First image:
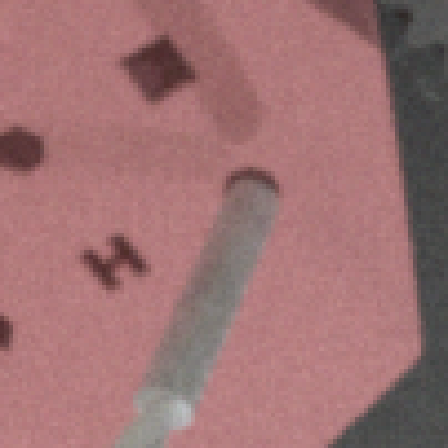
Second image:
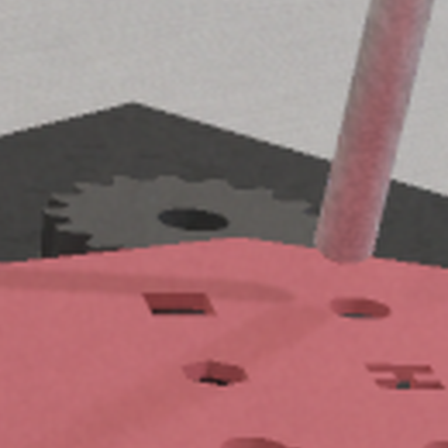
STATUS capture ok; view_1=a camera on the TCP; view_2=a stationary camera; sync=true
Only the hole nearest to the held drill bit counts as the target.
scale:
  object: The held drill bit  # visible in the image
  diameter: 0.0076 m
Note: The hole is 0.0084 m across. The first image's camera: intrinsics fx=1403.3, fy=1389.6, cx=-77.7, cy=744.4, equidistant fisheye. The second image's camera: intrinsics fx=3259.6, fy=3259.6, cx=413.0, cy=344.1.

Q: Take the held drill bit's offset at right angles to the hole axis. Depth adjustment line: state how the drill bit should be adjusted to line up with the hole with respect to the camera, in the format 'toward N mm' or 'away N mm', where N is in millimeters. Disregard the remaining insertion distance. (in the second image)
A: toward 1.6 mm

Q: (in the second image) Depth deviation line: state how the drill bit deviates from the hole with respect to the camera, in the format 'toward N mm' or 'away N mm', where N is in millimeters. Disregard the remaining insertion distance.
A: away 1.6 mm

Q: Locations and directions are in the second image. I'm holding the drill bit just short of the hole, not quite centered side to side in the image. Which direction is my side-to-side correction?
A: Rightward.

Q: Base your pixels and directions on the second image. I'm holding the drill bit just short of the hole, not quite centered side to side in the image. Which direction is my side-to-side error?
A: Leftward.

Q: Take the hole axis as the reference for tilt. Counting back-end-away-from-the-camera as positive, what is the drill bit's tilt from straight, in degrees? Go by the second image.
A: -18 degrees

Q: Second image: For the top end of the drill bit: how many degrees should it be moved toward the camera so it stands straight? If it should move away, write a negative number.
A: -18°

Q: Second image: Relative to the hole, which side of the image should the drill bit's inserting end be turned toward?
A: Right

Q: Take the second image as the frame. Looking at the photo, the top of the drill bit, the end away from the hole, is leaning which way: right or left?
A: right
